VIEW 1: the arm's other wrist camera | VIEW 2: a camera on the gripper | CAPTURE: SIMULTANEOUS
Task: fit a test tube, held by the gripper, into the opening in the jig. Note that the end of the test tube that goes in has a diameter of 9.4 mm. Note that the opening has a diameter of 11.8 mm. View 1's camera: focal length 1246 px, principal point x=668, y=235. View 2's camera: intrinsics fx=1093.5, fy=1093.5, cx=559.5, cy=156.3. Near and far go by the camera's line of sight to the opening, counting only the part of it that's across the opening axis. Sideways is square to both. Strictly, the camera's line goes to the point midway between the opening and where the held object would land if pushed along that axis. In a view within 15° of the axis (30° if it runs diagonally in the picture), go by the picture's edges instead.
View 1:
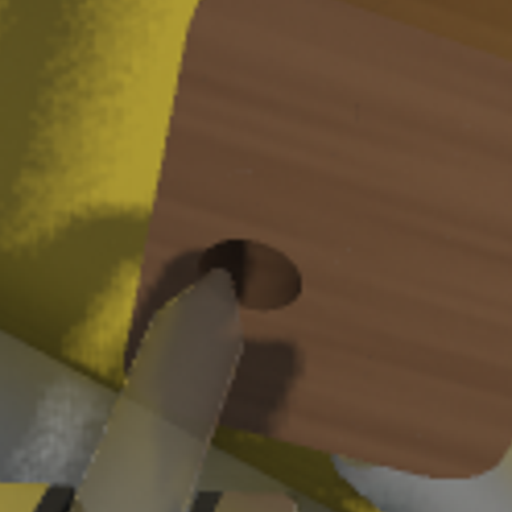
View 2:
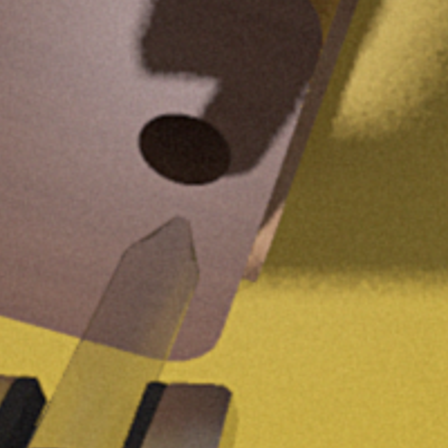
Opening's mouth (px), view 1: x=250, y=276
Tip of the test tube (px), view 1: x=220, y=276
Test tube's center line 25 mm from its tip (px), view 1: x=147, y=463
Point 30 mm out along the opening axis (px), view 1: x=170, y=493
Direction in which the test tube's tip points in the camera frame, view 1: [0.01, -0.68, 0.73]
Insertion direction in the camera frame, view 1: [0.02, -0.69, 0.73]
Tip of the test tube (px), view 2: x=180, y=223
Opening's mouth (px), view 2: x=184, y=150
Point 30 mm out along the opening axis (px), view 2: x=102, y=321
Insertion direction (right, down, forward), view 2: [0.02, -0.61, 0.79]
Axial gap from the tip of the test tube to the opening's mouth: 6.5 mm
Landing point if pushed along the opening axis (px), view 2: x=195, y=190
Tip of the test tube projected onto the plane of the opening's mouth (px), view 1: x=236, y=234
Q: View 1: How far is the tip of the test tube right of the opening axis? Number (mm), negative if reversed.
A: -3.0
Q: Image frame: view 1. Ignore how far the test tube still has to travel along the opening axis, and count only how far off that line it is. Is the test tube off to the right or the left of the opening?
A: It's off to the left.
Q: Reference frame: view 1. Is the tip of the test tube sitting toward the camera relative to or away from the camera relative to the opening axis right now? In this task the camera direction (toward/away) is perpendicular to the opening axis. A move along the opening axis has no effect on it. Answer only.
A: Toward
